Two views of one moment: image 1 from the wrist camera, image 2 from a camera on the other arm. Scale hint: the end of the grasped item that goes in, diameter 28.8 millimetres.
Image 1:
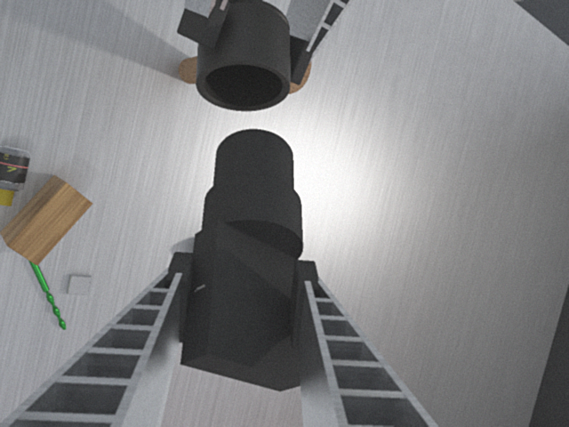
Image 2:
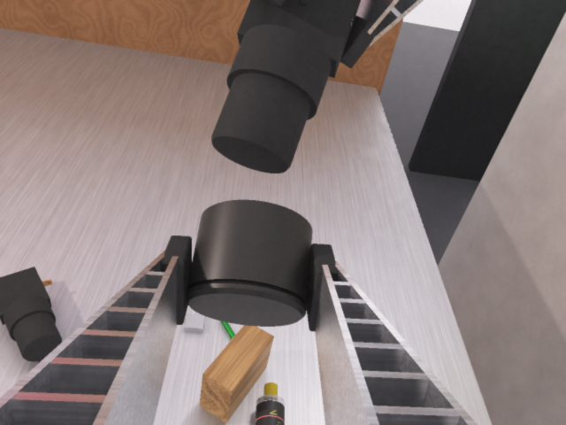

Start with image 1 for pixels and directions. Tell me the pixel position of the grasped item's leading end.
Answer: (255, 155)
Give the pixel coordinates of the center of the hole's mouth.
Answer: (243, 88)
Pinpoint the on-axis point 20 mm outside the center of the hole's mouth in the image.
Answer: (242, 136)
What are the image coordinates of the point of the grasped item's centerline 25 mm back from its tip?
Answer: (253, 210)
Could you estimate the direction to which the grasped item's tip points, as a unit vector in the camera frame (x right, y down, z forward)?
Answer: [-0.01, -0.82, 0.57]
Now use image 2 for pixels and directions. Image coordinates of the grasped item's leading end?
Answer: (249, 156)
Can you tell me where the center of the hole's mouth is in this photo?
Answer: (256, 226)
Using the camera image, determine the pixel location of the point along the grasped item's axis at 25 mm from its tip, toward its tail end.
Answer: (273, 92)
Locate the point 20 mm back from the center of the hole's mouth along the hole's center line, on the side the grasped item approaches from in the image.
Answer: (264, 172)
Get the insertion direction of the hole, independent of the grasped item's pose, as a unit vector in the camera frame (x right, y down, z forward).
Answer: [-0.10, 0.89, -0.45]
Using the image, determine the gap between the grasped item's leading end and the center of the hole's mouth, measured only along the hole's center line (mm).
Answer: 25.7
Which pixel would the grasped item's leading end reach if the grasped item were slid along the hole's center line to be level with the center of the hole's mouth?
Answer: (239, 223)
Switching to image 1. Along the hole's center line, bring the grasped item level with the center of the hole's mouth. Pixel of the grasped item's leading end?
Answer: (255, 93)
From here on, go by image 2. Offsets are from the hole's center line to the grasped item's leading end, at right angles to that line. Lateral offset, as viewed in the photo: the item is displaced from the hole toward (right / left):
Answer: Left
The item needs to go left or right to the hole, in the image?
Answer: Right
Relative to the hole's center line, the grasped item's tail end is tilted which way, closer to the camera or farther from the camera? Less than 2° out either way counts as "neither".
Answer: closer
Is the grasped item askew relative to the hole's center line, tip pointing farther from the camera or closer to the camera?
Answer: farther
